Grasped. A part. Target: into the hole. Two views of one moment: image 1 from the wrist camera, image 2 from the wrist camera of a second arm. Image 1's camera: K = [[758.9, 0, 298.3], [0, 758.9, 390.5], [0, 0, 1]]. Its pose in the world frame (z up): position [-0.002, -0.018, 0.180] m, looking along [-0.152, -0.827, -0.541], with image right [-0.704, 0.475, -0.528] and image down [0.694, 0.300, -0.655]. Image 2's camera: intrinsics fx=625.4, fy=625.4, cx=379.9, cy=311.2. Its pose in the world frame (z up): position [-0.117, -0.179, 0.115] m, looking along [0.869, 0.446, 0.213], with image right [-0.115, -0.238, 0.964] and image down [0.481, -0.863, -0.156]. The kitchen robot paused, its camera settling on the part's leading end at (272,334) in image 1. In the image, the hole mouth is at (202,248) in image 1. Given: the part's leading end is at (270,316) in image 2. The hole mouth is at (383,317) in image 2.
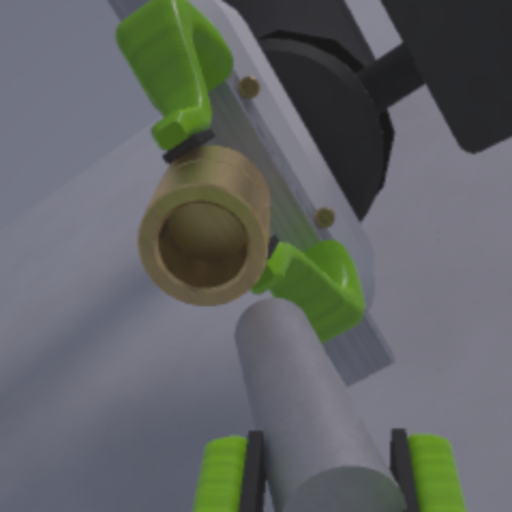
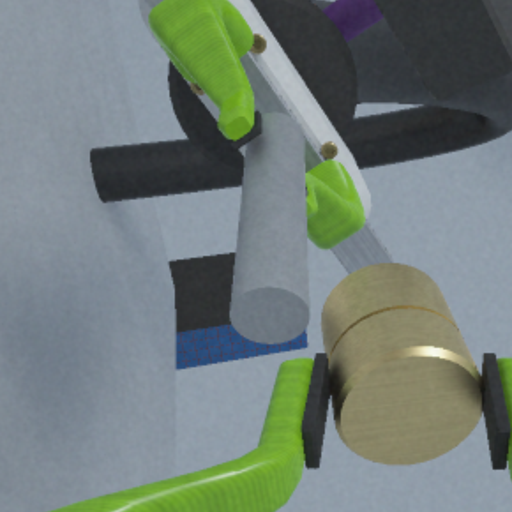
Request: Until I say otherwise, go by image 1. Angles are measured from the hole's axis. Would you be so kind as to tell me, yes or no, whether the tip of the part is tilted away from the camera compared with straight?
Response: Yes

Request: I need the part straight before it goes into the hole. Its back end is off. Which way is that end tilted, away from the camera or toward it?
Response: Toward the camera.

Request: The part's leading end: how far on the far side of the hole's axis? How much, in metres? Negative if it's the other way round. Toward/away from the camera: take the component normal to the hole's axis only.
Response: 0.013

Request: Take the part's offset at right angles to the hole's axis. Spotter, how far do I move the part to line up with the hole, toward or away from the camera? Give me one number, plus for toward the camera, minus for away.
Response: +13 mm

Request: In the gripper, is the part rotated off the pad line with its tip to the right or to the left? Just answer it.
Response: Left
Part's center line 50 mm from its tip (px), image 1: (327,479)
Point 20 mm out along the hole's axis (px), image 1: (188,301)
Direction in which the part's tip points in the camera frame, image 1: [-0.15, -0.38, 0.91]
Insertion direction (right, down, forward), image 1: [-0.01, -0.53, 0.85]
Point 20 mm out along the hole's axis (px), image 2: (367,261)
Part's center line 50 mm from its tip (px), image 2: (275,158)
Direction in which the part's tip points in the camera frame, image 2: [0.10, 0.69, -0.71]
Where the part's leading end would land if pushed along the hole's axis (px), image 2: (270,321)
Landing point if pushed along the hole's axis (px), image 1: (273,330)

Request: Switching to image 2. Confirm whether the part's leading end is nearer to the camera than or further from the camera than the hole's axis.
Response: Nearer

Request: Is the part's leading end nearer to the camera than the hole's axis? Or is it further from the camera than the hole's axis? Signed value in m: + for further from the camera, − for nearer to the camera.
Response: -0.003

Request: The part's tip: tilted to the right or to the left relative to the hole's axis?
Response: Left
